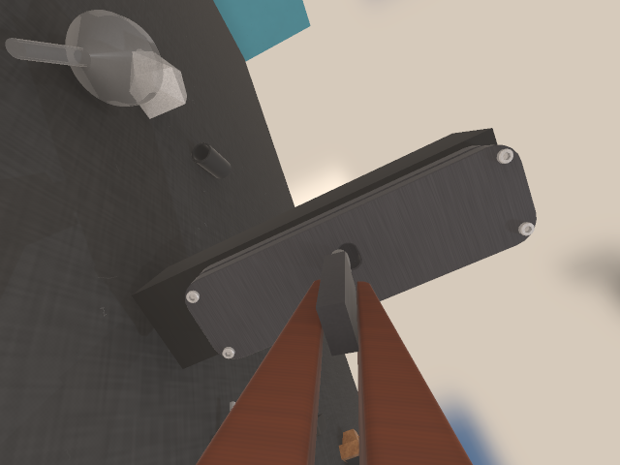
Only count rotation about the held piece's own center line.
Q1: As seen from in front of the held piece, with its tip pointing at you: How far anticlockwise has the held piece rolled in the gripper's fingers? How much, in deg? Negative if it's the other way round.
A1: -17

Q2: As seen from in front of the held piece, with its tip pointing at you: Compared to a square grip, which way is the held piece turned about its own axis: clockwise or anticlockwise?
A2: Clockwise

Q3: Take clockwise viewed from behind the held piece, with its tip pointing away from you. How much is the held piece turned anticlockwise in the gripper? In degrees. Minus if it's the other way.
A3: +17

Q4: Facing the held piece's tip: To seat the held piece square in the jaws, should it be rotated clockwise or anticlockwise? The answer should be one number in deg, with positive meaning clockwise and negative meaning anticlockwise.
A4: -17
